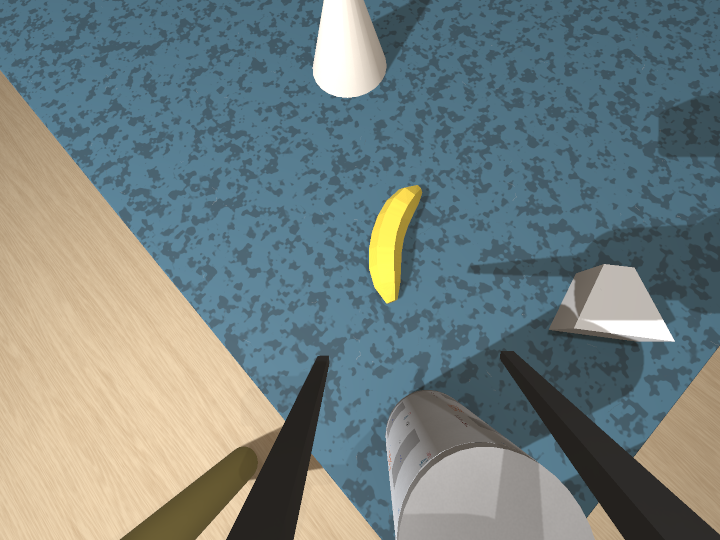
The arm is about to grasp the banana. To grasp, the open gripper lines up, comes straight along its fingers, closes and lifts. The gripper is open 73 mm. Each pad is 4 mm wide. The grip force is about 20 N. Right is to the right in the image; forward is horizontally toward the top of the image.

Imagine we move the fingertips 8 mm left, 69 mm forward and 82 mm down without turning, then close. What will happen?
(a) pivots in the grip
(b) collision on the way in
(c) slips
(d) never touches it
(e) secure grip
d

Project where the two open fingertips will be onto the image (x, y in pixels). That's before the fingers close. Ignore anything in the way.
(337, 258) and (433, 254)
